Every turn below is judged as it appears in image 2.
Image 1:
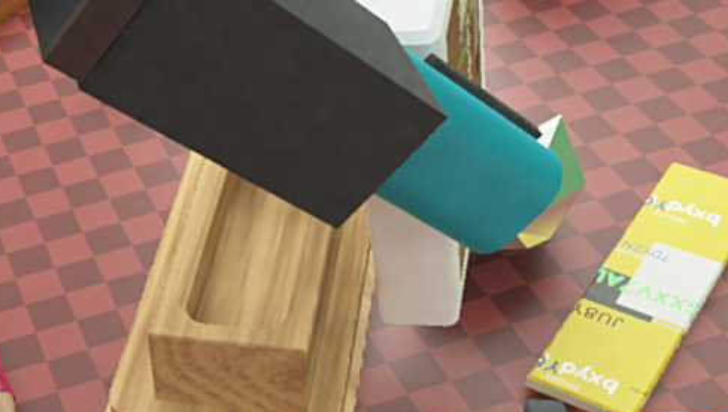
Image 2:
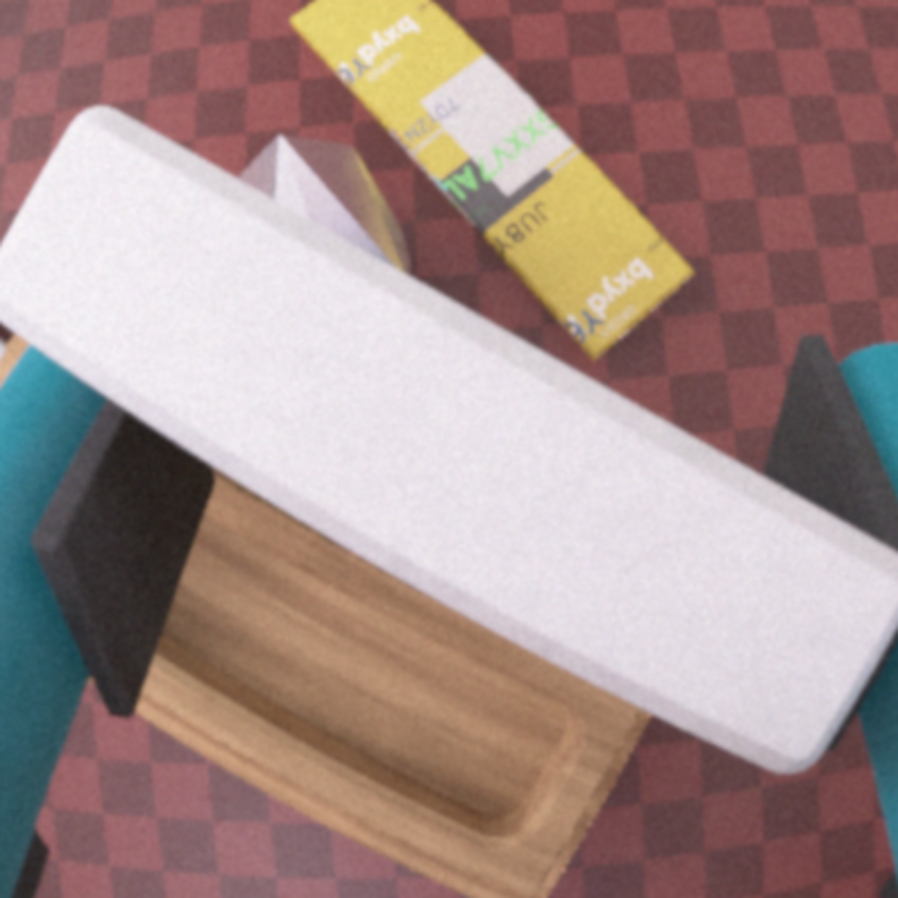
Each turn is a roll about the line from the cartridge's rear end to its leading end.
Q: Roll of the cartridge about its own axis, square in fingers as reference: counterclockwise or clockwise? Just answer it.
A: Clockwise
